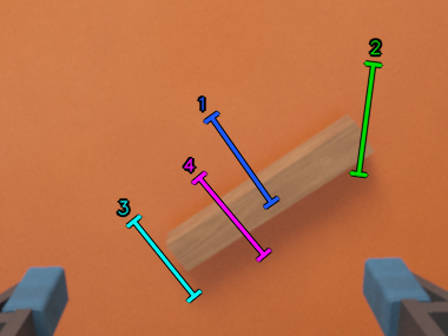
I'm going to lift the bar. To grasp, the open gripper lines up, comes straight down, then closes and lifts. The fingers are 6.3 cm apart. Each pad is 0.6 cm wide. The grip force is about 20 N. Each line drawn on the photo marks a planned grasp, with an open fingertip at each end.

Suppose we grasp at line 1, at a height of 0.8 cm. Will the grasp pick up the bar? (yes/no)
no
